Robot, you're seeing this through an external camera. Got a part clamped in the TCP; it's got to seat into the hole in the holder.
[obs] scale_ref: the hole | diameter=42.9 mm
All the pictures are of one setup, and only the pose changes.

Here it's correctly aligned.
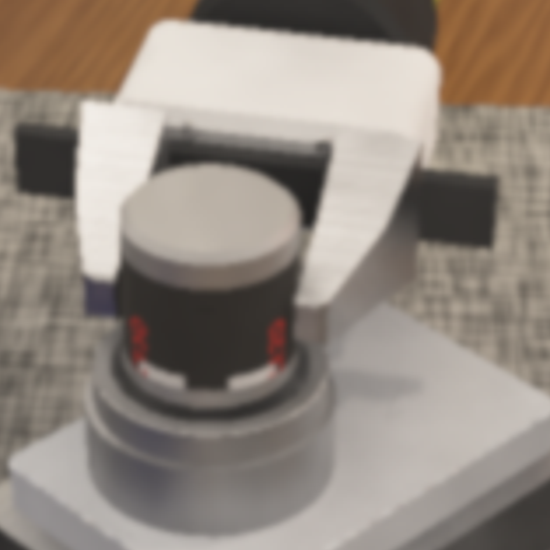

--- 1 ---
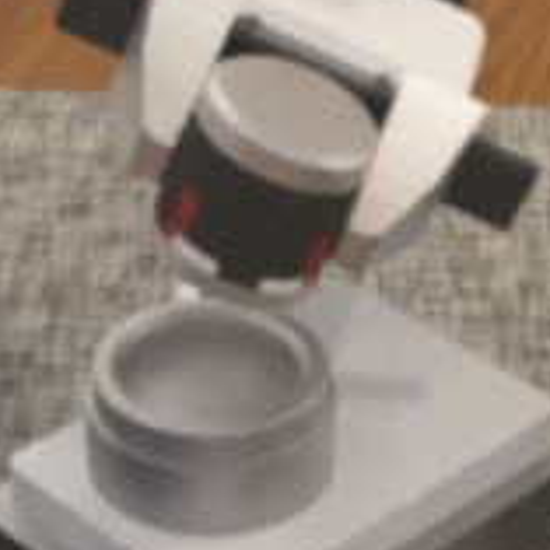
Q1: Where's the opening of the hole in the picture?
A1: [210, 362]

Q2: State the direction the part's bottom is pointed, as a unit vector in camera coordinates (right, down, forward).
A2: [-0.39, 0.73, 0.57]

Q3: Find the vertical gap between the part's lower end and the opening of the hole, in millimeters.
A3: 29.3 mm

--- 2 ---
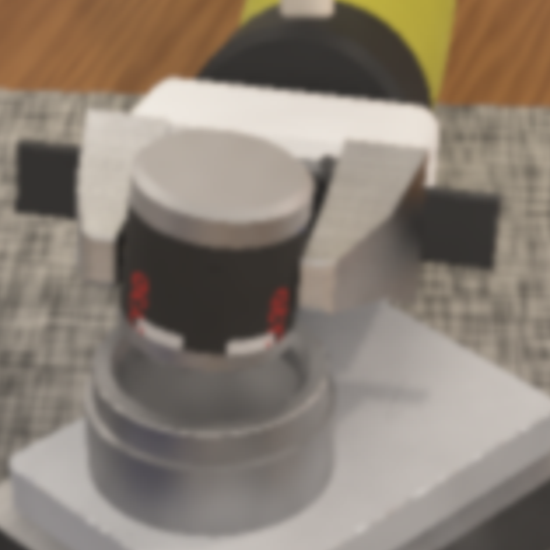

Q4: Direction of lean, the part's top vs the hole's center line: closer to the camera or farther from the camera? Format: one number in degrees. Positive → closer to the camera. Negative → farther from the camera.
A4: -2.5

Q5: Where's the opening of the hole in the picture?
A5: [210, 362]

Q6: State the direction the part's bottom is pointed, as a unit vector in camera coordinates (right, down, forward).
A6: [-0.14, 0.81, 0.57]

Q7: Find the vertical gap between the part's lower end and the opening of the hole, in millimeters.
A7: 10.8 mm

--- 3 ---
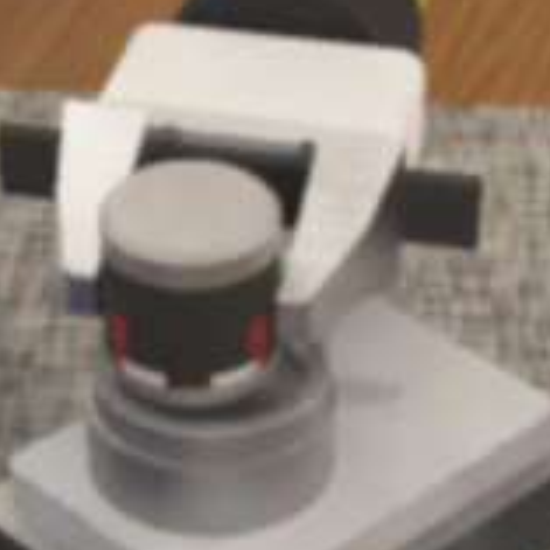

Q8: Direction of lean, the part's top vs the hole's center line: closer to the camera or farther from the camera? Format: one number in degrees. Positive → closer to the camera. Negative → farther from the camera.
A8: 1.8

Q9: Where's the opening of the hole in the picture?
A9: [210, 362]

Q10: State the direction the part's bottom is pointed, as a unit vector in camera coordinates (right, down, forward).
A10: [-0.03, 0.77, 0.64]

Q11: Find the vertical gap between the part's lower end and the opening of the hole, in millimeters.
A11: 2.5 mm

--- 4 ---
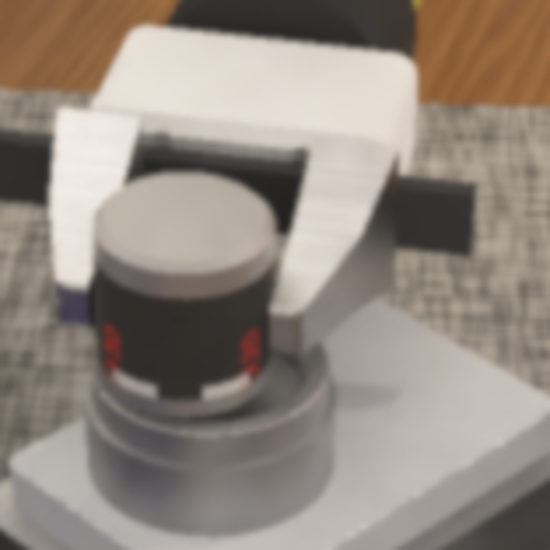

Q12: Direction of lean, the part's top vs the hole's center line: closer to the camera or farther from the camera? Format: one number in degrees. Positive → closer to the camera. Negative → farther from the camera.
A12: 0.2

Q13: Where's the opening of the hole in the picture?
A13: [210, 362]

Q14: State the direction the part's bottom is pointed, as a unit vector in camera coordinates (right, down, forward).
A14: [-0.05, 0.78, 0.62]

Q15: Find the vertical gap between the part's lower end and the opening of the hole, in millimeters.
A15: 0.4 mm

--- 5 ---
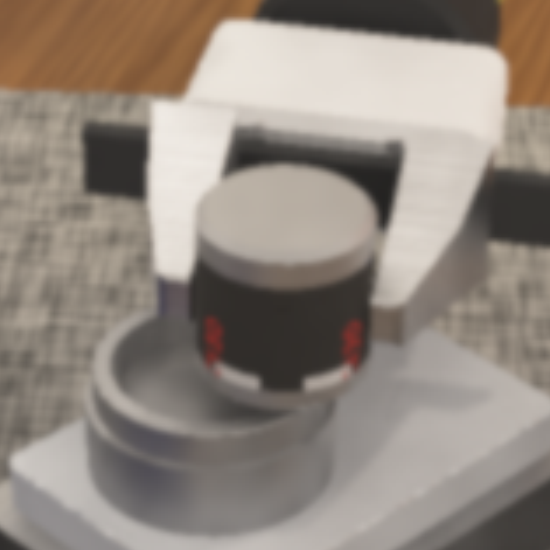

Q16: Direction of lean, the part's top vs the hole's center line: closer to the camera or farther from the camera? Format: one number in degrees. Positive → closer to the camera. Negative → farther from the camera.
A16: -0.6

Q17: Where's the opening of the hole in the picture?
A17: [210, 362]

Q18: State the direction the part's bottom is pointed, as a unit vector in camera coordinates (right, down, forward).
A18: [-0.04, 0.79, 0.61]

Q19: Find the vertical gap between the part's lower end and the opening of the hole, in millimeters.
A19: 2.4 mm

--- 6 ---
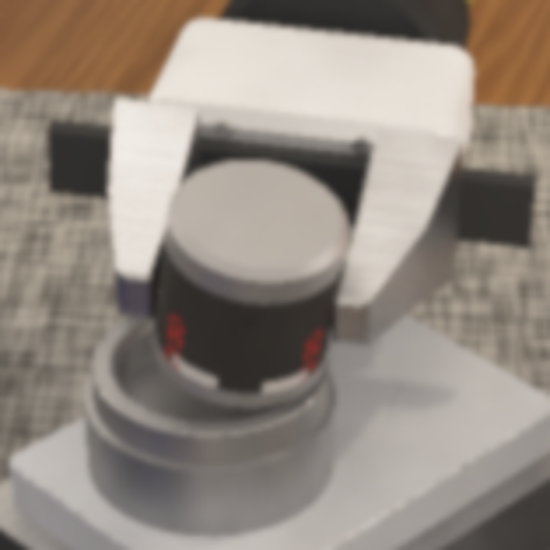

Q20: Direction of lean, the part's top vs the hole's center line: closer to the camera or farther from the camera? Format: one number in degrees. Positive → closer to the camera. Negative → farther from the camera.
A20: 8.3

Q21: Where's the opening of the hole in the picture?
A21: [210, 362]

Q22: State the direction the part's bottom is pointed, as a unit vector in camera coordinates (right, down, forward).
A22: [-0.15, 0.68, 0.71]

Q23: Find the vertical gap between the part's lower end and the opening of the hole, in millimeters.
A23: 3.4 mm

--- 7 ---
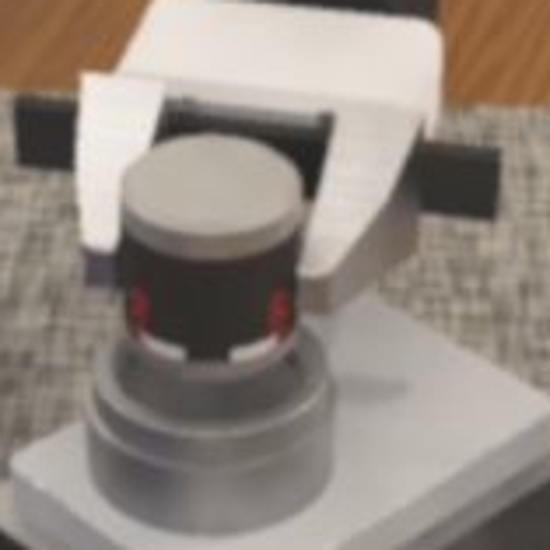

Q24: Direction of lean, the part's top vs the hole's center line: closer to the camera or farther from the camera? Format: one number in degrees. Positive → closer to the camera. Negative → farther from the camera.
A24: 0.0

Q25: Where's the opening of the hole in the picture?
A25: [210, 362]

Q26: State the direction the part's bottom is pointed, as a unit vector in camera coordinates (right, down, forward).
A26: [-0.04, 0.79, 0.62]

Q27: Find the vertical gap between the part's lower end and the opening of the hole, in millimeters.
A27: 7.9 mm
